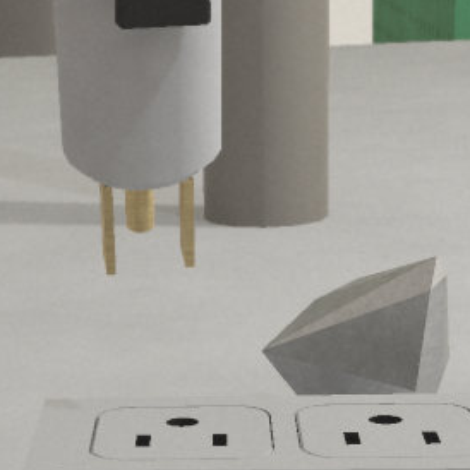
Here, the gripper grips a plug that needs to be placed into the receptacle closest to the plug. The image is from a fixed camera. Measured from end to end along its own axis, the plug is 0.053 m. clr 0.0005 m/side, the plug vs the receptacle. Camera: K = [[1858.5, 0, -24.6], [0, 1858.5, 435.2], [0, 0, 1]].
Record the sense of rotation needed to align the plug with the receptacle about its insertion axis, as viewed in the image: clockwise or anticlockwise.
clockwise
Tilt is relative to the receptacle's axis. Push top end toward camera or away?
away
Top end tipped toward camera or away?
toward
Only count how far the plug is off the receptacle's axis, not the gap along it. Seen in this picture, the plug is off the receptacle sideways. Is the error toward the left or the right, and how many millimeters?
Toward the left, 5.6 mm
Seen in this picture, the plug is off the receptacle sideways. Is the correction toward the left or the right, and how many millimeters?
Toward the right, 5.6 mm
